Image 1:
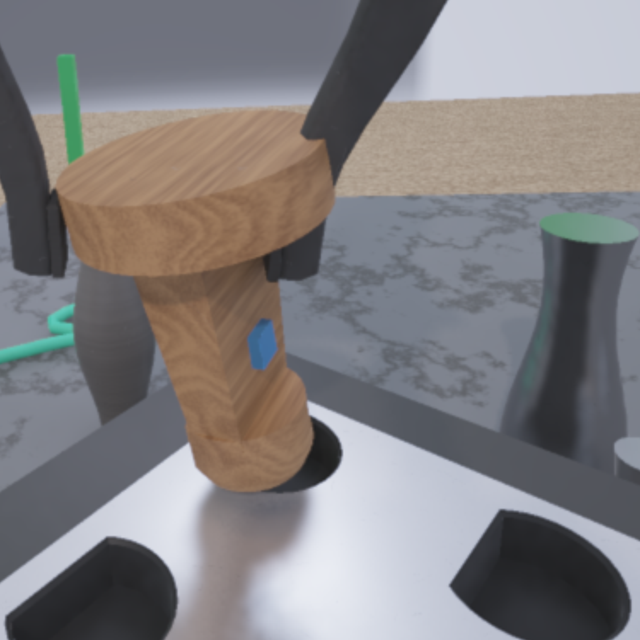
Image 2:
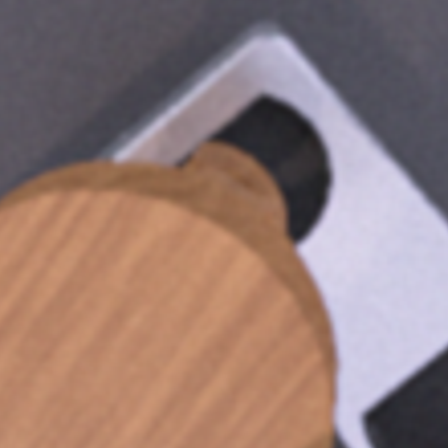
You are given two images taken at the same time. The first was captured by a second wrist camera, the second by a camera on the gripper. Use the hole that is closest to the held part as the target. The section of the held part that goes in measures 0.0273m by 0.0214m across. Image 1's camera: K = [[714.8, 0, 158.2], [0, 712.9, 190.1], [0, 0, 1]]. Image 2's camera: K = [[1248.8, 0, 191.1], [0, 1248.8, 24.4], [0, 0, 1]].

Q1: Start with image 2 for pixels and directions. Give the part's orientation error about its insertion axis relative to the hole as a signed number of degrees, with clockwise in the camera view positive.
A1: -14°
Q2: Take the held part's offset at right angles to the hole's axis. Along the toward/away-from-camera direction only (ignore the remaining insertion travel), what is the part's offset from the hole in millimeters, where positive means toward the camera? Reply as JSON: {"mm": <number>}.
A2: {"mm": -5.3}
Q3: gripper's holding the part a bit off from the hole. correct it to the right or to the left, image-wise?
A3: to the right
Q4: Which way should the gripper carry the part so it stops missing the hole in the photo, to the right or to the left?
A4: It should carry it to the right.
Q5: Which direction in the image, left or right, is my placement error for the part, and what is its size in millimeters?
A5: Left, 6.3 mm
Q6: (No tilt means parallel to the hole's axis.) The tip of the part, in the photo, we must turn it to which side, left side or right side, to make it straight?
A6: left
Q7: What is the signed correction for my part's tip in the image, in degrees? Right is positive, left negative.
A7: -9°
